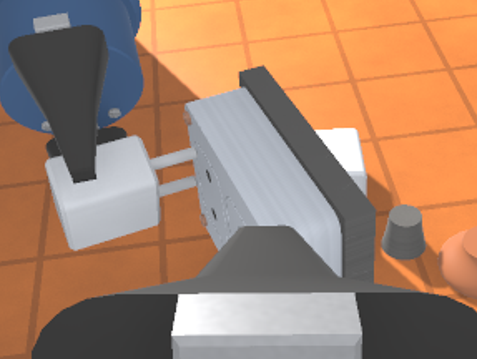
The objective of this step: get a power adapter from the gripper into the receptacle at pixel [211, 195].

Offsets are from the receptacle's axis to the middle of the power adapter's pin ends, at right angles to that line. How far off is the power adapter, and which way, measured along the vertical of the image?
12.1 mm toward the top

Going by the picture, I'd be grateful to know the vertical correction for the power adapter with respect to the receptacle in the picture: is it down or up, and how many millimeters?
Down, 12.1 mm
